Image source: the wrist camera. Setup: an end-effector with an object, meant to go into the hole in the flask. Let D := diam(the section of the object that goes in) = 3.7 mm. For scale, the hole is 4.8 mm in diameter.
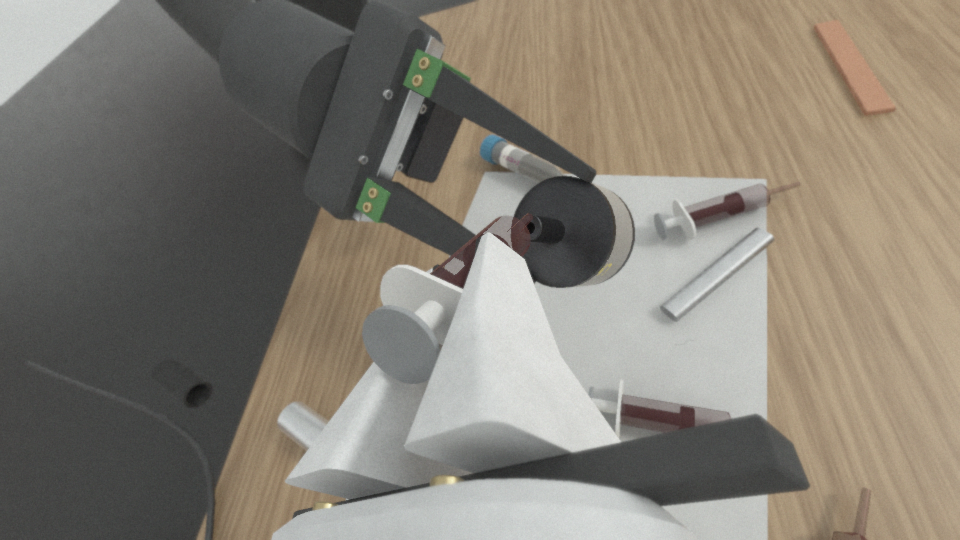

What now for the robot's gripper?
Tilt the object's tail end 21° up in the image and 15° farther from the camera, pivoting on its tip. Shift the object 4 mm down in the image and 1 mm farther from the camera. Then guide it straight in.
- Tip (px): x=529, y=217
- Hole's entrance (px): x=529, y=227
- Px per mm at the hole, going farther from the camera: 2.3
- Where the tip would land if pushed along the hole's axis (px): x=532, y=217
